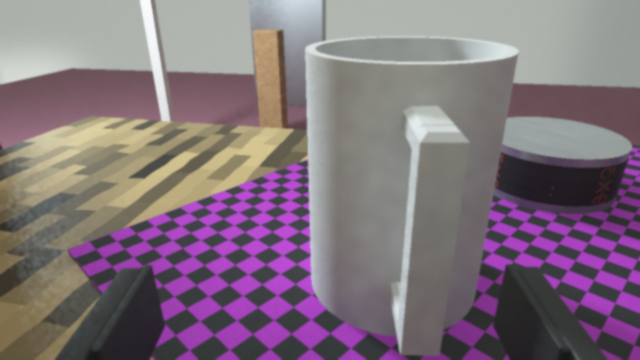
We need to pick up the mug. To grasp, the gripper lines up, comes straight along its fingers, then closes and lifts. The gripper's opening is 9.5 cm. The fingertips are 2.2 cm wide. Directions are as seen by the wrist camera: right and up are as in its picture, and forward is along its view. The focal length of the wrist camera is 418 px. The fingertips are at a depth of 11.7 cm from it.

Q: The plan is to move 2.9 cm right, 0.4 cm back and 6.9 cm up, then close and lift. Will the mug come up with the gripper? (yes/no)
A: no

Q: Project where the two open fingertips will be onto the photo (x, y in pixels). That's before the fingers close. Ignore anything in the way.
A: (261, 48) and (613, 43)
